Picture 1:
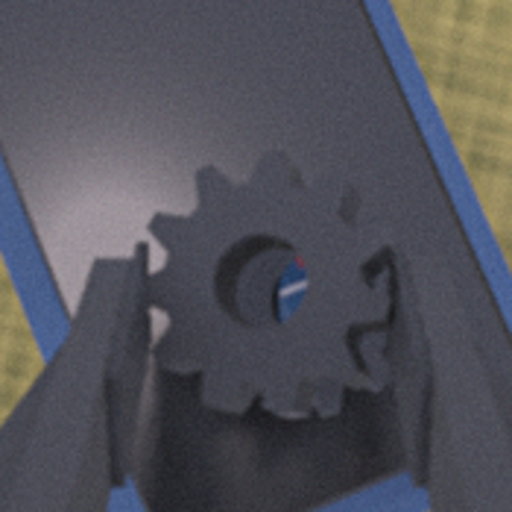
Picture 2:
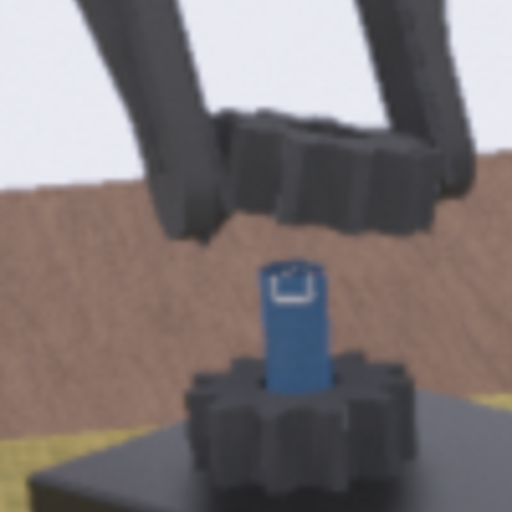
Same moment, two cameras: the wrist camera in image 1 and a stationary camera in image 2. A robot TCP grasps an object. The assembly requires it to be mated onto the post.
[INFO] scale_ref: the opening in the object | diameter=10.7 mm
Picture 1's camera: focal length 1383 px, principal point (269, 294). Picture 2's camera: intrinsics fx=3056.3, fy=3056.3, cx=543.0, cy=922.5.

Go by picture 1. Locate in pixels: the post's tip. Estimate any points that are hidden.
(314, 287)
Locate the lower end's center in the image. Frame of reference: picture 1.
(279, 293)
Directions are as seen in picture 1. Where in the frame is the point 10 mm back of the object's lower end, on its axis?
(260, 281)
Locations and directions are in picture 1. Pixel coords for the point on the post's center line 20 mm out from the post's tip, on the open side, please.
(320, 263)
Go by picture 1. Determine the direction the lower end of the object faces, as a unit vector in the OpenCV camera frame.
[0.22, 0.13, 0.97]
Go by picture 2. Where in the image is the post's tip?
(292, 268)
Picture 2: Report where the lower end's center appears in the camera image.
(316, 212)
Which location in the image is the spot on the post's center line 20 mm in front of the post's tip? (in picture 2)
(281, 107)
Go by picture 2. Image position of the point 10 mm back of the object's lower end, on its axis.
(327, 132)
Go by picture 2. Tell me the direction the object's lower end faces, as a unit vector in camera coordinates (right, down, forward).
[-0.17, 0.92, 0.36]
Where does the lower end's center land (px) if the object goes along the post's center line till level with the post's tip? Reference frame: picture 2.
(319, 260)
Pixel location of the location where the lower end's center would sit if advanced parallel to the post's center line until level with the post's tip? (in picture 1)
(279, 299)
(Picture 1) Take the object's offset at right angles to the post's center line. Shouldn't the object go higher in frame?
Yes
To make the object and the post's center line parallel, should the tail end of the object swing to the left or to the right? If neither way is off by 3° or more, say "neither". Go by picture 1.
Right
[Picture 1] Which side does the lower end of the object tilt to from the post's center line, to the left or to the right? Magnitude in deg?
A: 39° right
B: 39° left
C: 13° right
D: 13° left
C
